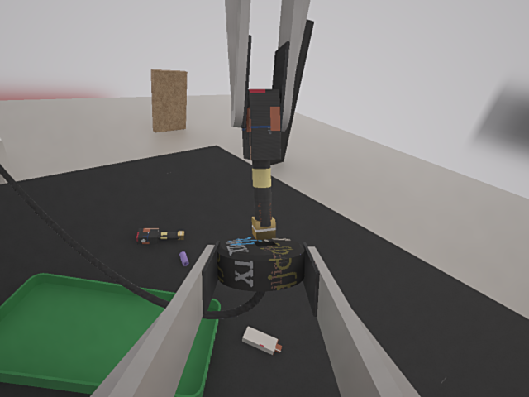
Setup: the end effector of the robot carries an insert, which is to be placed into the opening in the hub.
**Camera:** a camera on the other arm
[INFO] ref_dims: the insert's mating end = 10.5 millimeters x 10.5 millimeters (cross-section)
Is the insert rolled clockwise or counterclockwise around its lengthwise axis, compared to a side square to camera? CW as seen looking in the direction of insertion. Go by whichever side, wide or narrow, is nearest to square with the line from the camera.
counterclockwise
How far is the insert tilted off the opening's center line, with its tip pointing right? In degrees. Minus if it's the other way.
2
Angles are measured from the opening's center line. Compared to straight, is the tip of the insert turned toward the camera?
No
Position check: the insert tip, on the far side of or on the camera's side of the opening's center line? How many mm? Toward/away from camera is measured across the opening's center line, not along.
Hard to tell from this view: somewhere between 1.0 mm to the camera's side and 10.0 mm to the far side. I'd look again from closer, or from another side.
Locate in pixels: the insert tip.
(263, 236)
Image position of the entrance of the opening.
(265, 243)
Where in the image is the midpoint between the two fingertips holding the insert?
(258, 129)
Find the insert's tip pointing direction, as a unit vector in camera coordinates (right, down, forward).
[0.04, 0.98, 0.19]
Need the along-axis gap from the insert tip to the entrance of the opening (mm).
3.1 mm
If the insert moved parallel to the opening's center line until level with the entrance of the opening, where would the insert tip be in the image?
(263, 242)
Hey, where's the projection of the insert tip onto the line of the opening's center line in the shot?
(265, 238)
